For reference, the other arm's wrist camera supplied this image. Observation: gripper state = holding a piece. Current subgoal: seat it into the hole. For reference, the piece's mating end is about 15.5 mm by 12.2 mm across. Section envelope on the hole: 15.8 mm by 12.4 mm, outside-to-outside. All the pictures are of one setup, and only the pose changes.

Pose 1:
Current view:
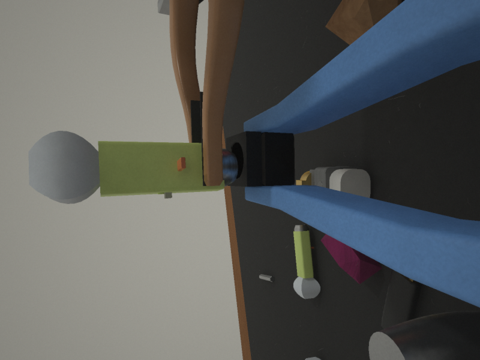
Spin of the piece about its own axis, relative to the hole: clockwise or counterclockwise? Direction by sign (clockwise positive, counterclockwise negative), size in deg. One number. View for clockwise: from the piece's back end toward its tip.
-8
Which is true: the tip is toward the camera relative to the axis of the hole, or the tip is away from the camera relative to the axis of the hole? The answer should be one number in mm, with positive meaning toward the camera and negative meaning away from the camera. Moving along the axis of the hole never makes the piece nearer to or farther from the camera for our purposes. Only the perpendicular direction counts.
6
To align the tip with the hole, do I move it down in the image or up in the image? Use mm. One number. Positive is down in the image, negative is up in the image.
-3
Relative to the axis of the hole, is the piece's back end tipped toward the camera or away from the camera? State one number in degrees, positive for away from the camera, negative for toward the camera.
-1
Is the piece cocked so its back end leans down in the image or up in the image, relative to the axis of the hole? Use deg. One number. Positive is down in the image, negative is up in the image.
1
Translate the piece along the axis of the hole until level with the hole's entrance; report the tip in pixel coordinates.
(240,167)

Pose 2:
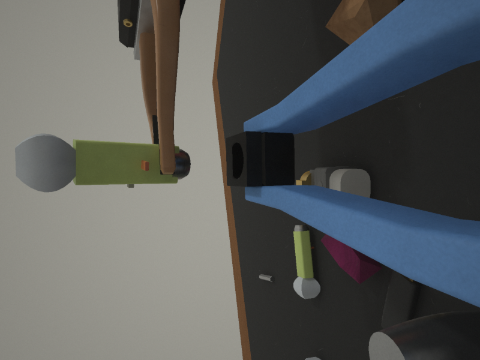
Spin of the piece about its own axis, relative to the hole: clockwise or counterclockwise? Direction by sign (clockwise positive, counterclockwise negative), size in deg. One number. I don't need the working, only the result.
10
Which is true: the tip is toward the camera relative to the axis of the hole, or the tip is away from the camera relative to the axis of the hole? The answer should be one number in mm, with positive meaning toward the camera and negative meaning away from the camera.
-30
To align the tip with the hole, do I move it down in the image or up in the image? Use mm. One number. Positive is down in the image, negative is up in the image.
-2
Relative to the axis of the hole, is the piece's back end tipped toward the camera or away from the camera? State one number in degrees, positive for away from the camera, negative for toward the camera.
-11
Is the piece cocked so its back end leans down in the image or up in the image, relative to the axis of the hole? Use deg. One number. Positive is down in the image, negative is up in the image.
-1
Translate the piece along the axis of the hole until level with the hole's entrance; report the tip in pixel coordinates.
(213,164)

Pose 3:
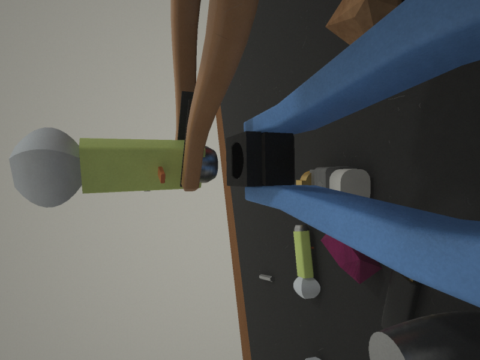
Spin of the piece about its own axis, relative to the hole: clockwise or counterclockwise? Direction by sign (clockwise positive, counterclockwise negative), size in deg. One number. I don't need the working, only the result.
29
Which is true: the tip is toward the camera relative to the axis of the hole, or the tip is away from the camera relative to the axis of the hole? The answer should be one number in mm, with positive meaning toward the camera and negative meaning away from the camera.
-1
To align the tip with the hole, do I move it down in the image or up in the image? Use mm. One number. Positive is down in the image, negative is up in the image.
-2
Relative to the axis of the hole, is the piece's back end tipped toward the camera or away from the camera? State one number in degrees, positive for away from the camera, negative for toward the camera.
-1
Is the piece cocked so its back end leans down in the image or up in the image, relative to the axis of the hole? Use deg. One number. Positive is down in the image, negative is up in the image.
1
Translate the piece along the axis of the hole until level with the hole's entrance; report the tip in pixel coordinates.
(234,164)

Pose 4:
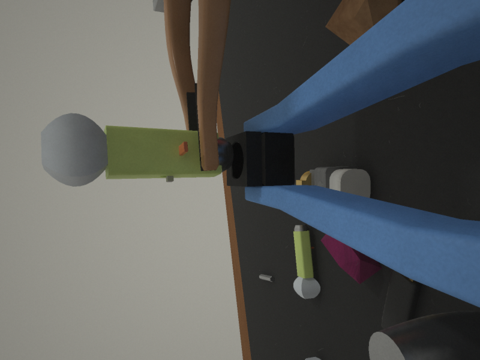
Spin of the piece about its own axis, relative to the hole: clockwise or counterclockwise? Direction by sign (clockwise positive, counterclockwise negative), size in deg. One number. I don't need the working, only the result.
-10
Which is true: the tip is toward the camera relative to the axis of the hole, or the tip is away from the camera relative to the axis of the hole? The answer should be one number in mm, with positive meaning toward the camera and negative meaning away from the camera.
-5
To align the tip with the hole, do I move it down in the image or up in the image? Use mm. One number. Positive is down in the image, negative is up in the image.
2
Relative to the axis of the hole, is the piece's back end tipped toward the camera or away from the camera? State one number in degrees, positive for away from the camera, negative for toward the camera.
-6
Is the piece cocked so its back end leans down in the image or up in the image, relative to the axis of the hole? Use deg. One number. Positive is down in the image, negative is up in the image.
0
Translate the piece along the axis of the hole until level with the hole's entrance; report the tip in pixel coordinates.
(231,155)

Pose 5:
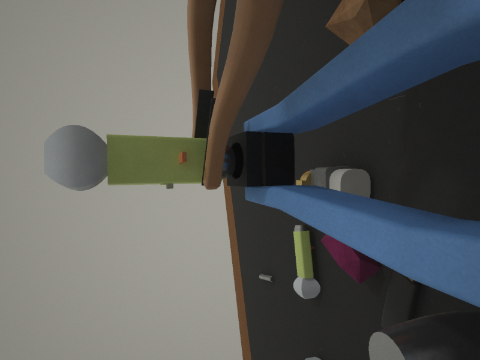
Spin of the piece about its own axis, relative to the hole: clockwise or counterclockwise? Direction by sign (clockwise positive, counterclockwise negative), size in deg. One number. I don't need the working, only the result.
-5
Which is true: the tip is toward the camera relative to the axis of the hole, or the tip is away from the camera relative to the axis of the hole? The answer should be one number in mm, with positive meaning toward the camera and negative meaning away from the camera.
-3
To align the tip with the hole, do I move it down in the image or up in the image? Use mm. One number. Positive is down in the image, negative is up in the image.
0
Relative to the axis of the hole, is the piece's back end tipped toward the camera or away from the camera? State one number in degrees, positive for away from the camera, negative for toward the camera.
0
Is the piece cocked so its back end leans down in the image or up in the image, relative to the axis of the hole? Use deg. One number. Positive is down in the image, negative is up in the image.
0
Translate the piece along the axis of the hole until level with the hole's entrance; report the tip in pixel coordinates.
(233,161)

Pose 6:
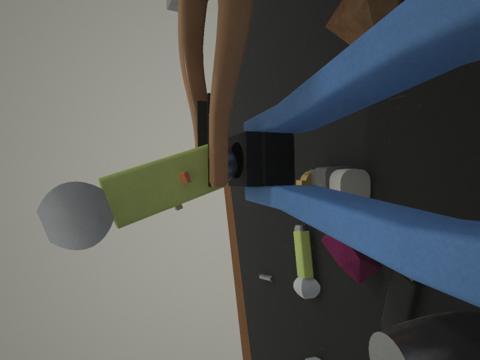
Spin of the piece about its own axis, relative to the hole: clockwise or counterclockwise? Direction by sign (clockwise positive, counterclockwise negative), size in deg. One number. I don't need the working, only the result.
-2
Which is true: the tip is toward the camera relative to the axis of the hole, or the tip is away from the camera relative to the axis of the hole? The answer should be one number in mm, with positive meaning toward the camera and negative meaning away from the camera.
4
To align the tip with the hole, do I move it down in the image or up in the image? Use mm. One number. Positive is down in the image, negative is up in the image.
0
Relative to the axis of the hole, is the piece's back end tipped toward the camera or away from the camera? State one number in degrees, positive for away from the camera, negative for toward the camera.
-6
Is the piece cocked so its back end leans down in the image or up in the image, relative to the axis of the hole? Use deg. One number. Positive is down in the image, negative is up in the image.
18
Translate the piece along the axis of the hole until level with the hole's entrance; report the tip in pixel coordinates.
(238,160)

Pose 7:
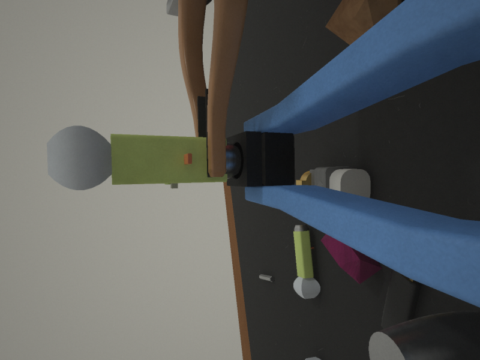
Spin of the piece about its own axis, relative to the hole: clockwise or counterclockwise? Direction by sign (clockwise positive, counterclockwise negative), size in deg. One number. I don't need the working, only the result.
0
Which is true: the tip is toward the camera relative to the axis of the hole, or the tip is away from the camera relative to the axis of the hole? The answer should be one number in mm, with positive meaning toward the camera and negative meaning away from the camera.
0
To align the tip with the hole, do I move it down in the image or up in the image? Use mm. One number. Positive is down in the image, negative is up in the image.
0
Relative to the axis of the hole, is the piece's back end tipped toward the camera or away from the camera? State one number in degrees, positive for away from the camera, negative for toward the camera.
0
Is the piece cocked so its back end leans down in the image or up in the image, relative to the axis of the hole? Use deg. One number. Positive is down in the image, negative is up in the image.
0
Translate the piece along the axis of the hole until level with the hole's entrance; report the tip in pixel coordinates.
(235,160)
